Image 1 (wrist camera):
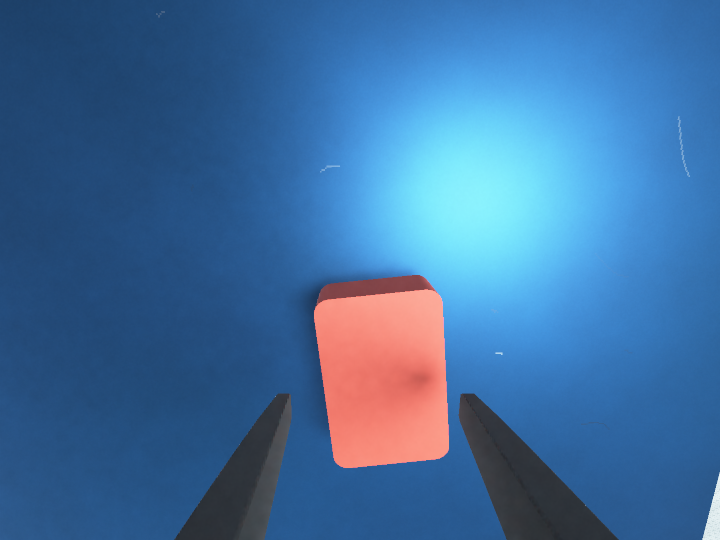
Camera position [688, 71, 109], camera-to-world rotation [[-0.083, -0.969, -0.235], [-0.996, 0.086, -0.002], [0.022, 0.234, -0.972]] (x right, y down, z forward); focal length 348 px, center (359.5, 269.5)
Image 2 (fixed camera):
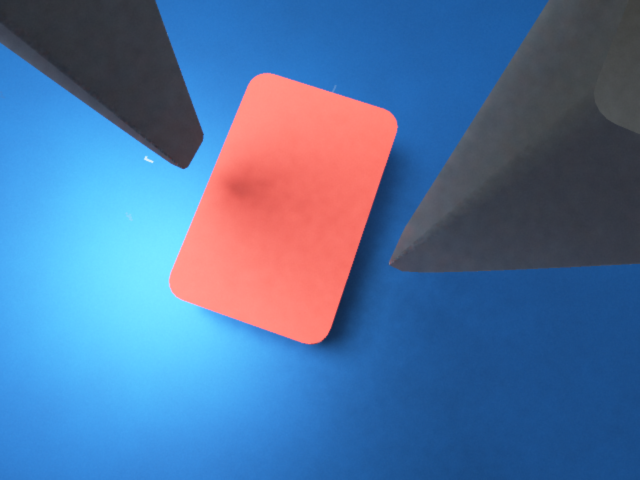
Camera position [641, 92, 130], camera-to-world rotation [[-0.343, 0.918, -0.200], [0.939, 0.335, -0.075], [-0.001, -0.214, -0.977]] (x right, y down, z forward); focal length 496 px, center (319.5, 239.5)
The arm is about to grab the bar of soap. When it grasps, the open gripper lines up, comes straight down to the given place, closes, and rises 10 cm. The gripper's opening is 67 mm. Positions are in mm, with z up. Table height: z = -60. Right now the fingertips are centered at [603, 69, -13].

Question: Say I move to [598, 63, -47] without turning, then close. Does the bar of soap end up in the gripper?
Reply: Yes.

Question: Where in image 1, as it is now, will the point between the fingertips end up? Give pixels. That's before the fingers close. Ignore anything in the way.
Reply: [385, 370]

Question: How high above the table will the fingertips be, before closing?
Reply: 13 mm
